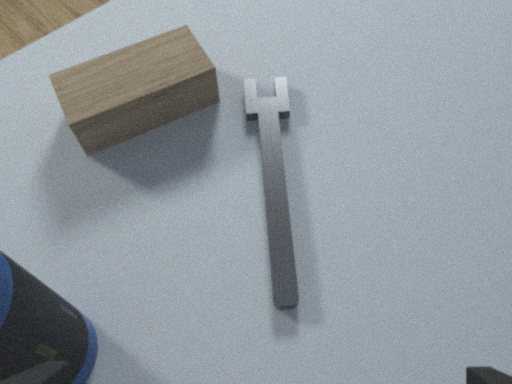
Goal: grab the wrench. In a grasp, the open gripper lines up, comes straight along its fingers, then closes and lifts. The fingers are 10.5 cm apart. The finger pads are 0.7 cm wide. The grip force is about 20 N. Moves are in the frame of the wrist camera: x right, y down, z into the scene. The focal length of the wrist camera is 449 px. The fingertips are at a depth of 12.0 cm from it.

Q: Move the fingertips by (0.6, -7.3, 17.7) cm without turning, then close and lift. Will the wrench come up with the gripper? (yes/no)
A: yes

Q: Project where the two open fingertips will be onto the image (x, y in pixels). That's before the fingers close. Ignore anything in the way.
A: (190, 155) and (349, 156)
